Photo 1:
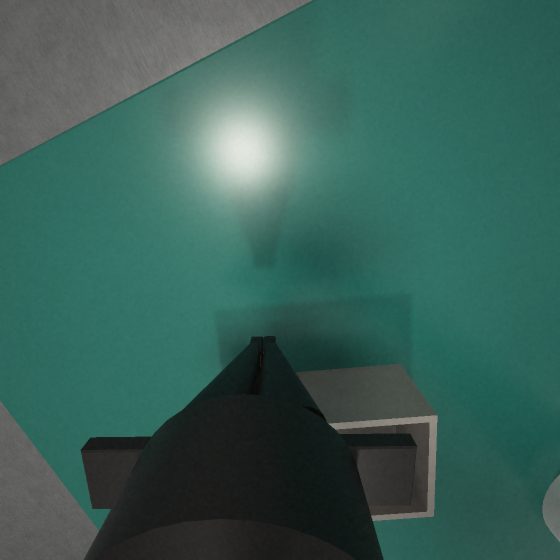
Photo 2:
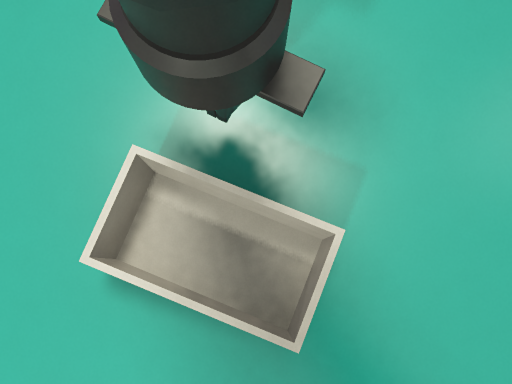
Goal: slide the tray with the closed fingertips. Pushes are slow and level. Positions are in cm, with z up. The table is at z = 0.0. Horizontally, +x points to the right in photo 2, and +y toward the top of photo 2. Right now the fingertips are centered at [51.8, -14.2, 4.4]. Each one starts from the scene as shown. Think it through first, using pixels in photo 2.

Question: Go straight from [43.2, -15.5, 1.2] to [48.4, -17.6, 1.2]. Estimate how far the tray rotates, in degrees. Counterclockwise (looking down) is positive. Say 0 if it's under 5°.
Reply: Center of mass: [217, 248]
Path: [89, 142] to [170, 175]
Looking along the push, its line passes 3.1 cm left of the center of mass.
Pushing on the left turns it clockwise.
Answer: -10

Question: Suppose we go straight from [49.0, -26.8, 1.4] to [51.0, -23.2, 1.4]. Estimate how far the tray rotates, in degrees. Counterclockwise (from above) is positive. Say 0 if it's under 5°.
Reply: Center of mass: [217, 248]
Path: [176, 326] to [210, 266]
Looking along the push, its line passes 0.1 cm right of the center of mass.
That leaves almost no lever to turn it.
Answer: 0

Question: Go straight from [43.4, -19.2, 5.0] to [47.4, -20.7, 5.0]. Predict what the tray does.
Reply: Center of mass: [217, 248]
Path: [66, 191] to [138, 217]
Looking along the push, its line passes 0.1 cm left of the center of mass.
That leaves almost no lever to turn it.
Answer: It slides along with almost no turn.

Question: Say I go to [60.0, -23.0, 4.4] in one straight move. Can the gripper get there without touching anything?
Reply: Path of the gripper's tip: [222, 107] to [370, 261]
Height above the table: 4.4 cm to 4.4 cm
After 7.7 cm, a finger hits the tray at [322, 221].
Answer: No

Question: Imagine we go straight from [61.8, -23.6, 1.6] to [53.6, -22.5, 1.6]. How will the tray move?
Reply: Center of mass: [217, 248]
Path: [389, 272] to [252, 253]
The line of the push goes through the center of mass.
That leaves almost no lever to turn it.
Answer: It slides along with almost no turn.
